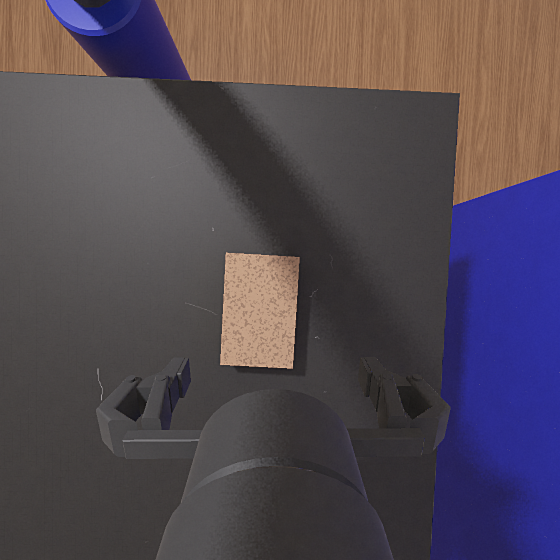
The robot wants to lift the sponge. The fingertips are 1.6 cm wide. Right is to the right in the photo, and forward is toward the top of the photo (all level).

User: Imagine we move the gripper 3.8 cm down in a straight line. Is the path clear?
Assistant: Yes
